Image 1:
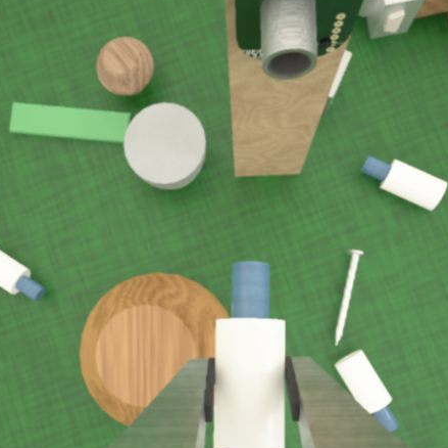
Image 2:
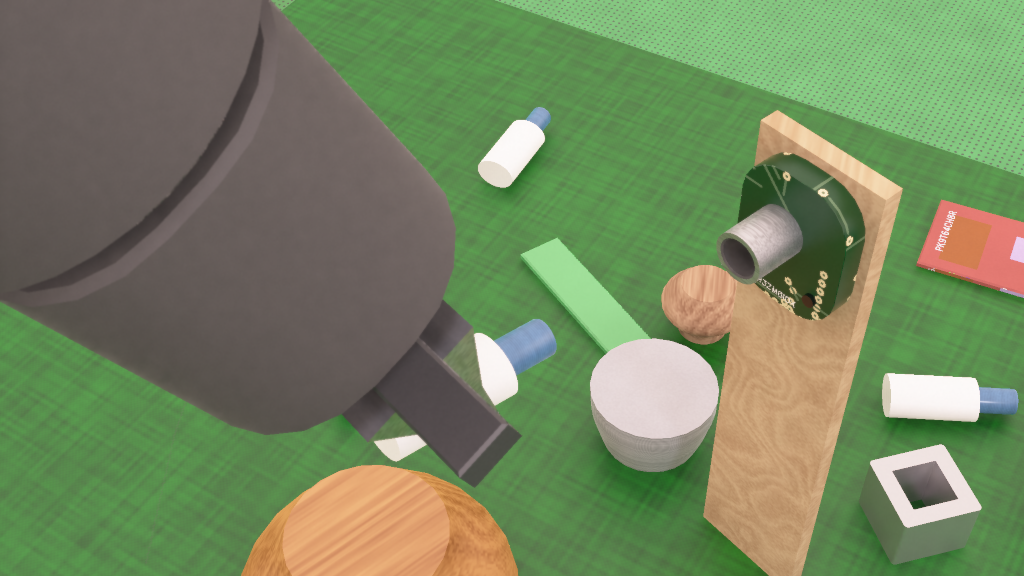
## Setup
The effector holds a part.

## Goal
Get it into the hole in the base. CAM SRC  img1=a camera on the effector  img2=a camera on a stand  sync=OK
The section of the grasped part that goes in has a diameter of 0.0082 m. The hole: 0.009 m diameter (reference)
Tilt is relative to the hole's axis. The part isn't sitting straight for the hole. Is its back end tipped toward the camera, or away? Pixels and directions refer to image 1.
Toward

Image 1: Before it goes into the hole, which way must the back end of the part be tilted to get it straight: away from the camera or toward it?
The back end must be tilted 3.4° away from the camera.

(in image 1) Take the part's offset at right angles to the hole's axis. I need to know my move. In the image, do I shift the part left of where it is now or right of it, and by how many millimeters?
Right of it, 9.7 mm

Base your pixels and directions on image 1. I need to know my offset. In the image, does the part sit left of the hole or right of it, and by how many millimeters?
Left of it, 9.7 mm

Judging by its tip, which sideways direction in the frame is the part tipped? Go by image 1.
Right
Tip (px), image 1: x=250, y=264
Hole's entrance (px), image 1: x=289, y=65
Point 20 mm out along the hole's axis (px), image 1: x=291, y=151
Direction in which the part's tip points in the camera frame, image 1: [0.02, -0.99, 0.10]
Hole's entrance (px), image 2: x=737, y=258
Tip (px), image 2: x=544, y=336
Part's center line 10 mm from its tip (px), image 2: x=504, y=358
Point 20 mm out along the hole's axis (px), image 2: x=669, y=304
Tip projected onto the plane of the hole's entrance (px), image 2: x=704, y=232
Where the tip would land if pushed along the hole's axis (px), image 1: x=246, y=65

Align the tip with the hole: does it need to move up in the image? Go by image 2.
No
